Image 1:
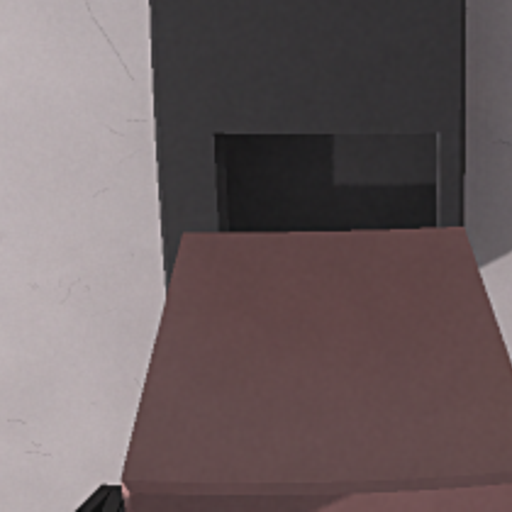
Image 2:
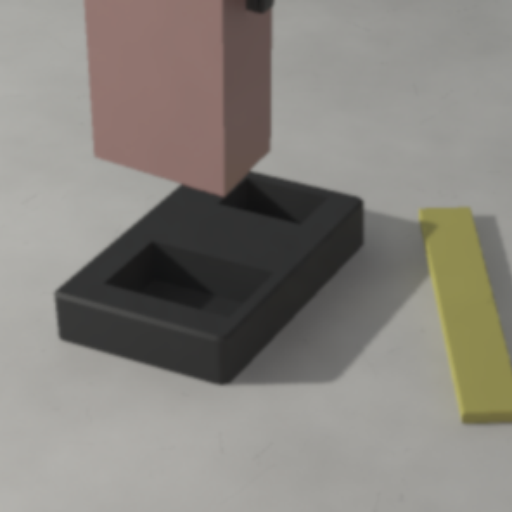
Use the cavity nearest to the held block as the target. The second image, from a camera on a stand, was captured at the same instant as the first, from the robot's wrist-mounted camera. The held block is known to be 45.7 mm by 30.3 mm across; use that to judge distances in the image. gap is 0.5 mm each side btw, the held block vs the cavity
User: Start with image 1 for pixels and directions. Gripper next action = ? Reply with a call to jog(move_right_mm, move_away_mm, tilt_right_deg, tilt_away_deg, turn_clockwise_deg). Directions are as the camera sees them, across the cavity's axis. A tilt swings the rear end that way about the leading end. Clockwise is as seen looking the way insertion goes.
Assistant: jog(-1.6, -1.9, -4, -3, 0)
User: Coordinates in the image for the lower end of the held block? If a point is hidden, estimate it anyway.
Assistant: (325, 308)
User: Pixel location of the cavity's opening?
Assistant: (328, 204)
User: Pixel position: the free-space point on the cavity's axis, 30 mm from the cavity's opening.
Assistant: (321, 262)
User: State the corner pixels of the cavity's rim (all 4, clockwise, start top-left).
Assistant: (213, 133), (440, 133), (439, 270), (220, 270)
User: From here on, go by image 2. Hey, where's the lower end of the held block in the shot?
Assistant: (183, 156)
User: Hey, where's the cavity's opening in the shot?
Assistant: (189, 278)
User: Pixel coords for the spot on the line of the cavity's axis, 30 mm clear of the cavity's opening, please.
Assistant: (184, 195)
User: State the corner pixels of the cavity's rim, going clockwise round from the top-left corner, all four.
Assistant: (103, 283), (152, 240), (274, 272), (228, 317)
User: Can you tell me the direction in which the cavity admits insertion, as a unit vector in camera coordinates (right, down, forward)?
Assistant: [-0.01, 0.78, 0.62]
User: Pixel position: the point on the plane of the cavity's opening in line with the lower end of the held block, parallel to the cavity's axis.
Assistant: (189, 281)
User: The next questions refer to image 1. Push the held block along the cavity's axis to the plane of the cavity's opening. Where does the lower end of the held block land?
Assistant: (334, 213)
